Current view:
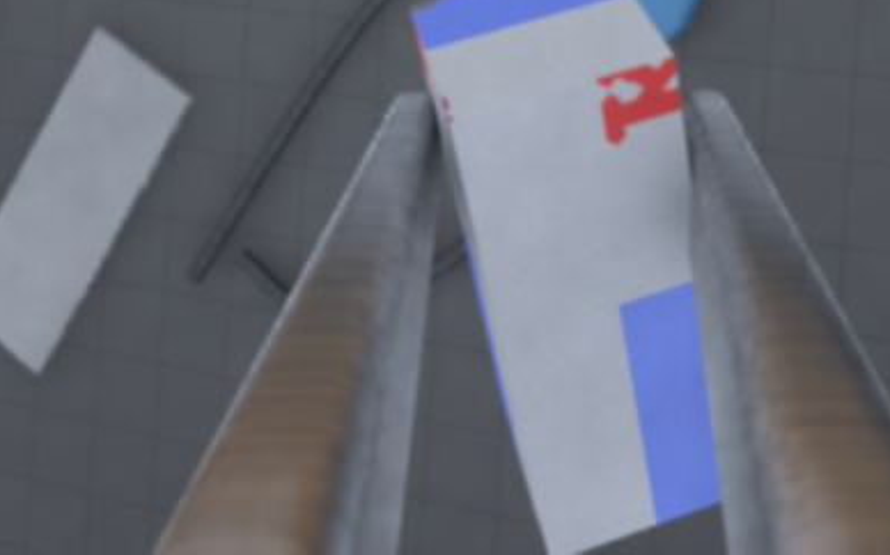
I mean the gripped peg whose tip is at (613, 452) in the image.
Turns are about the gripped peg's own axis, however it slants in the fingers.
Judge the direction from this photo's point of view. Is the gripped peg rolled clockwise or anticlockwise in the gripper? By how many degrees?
15.5 deg anticlockwise
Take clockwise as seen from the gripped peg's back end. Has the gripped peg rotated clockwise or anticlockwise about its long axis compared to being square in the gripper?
Anticlockwise
